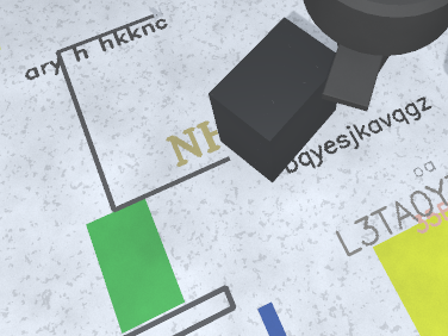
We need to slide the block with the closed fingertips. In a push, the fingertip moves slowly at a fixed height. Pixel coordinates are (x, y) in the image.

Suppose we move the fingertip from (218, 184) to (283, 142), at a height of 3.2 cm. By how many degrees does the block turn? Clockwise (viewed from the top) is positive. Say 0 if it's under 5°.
-28
